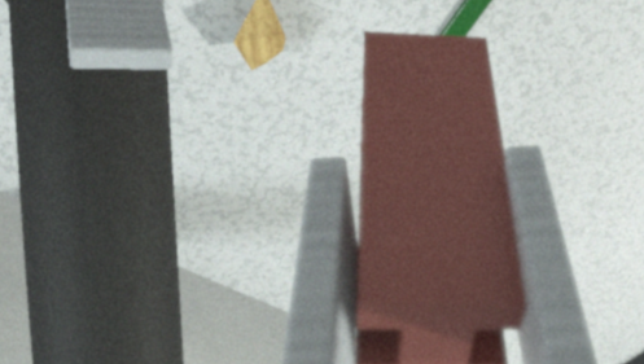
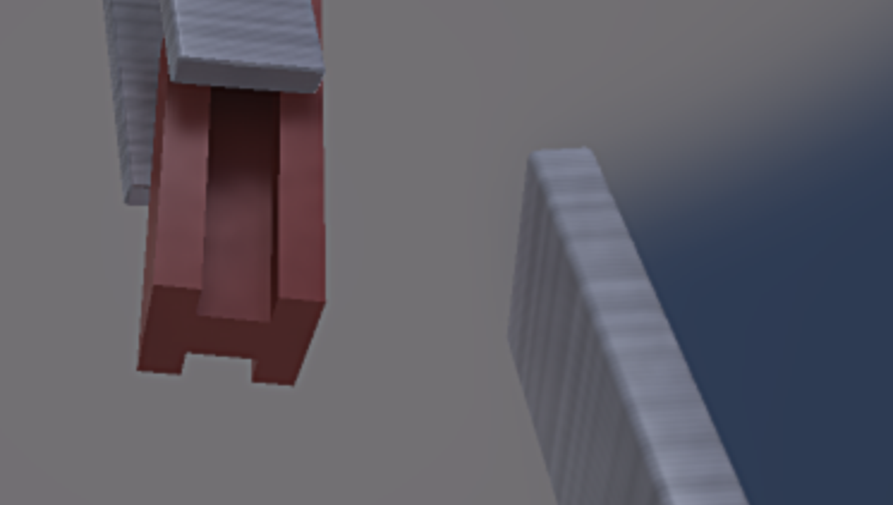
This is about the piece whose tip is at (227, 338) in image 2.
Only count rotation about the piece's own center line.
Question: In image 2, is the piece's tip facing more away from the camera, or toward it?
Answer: toward

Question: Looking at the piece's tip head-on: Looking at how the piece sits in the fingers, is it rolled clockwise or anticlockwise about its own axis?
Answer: anticlockwise

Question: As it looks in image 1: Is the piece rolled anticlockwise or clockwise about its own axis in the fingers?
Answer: clockwise

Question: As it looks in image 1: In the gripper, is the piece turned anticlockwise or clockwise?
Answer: clockwise
